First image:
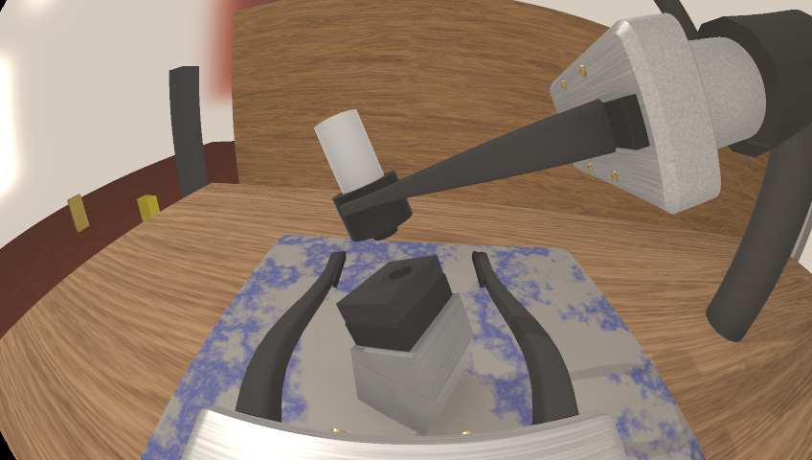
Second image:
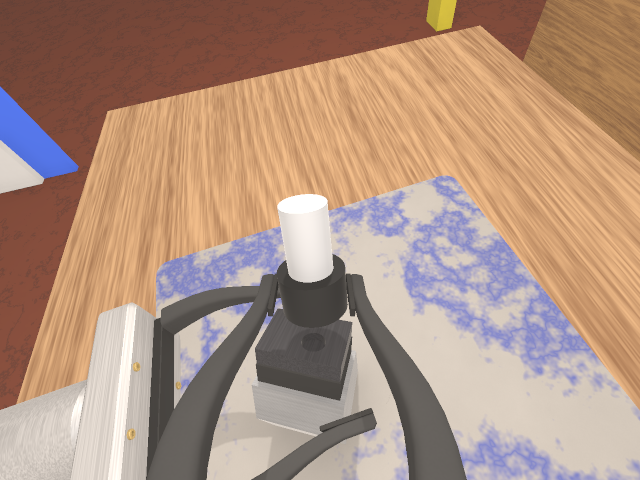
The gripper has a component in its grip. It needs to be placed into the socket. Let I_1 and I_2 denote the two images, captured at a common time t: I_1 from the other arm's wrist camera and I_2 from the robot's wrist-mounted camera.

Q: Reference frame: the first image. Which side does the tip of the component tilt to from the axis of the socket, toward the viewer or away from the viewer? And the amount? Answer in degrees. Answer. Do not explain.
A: 5° away
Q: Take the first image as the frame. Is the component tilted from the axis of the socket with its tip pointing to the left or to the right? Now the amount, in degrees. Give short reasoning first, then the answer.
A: Tip at (386, 234)
50 mm back along its center line: (347, 147)
If it were straight, that would be at (351, 146)
The difference has a component of 4.4 px to the left
At about 1.95 px/mm, that's 4.4 / 1.95 = 2.3 mm
Its rear end leans asin(2.3 / 50) = 3° that way, so its tip points to the right
So: 3° right
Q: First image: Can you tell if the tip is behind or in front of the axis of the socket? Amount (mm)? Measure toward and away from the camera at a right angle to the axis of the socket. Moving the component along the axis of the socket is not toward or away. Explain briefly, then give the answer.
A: The first image: tip at (386, 234), socket at (400, 272)
The second image: tip at (316, 312), socket at (313, 341)
Let g be the gap along the axis, d the offset away from the first image's camera, and s the offset to the right in the first image
s ≈ 0.7 mm
In the first image it looks 21.7 mm out along the axis: 0.95 g + 0.32 d = 21.7
In the second image it looks 1.8 mm across the axis (right is positive): 0.9 d + 0.44 s = 1.8
Solving: g = 22.3 mm, d = 1.7 mm
So: 1.7 mm behind
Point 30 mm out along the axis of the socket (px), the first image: (379, 222)
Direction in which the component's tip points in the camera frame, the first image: [0.38, 0.89, 0.27]
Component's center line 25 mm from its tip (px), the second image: (311, 275)
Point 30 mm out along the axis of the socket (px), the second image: (313, 302)
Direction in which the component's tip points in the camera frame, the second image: [0.10, 0.88, 0.47]
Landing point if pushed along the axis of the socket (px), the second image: (316, 341)
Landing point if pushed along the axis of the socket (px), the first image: (401, 271)
